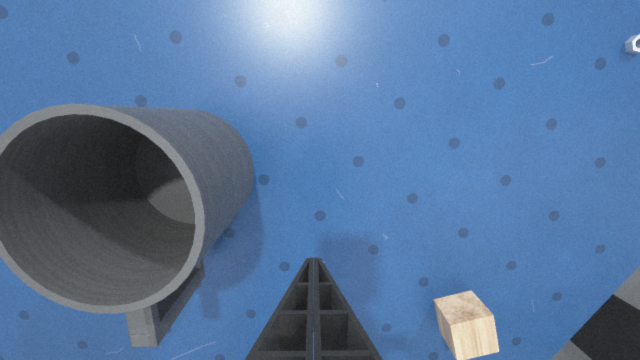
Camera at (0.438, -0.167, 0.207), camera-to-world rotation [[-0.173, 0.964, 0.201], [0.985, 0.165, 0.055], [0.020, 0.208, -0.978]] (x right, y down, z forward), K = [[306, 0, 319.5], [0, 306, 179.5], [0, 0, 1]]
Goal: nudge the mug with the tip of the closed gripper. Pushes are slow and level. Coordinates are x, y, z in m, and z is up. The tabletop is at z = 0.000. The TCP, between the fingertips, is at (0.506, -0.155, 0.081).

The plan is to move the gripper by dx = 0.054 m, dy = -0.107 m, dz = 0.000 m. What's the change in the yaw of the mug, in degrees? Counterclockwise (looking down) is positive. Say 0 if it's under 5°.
-36

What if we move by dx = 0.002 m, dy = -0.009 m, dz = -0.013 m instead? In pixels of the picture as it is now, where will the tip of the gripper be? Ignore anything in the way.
(295, 259)

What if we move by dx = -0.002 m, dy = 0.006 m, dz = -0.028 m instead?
(325, 245)
